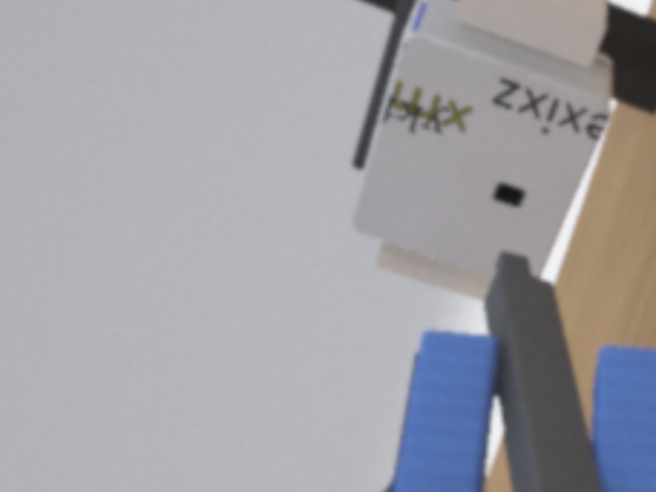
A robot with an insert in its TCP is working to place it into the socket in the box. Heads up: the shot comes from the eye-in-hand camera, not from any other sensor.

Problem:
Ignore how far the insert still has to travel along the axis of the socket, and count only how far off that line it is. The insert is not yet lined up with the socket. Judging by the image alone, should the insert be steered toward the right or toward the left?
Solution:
Toward the left
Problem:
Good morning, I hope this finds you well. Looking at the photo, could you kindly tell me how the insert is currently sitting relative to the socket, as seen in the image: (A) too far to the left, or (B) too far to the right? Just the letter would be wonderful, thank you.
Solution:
B
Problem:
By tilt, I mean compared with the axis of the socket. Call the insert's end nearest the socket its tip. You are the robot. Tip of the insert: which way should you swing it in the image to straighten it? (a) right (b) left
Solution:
a
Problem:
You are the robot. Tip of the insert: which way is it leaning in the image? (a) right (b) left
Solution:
b
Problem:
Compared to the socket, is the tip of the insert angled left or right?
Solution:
Left.
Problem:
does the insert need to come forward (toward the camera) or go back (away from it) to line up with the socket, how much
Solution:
back, 8 mm
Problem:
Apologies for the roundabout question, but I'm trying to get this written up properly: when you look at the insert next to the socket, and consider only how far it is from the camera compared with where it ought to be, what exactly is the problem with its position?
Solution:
It's too close to the camera
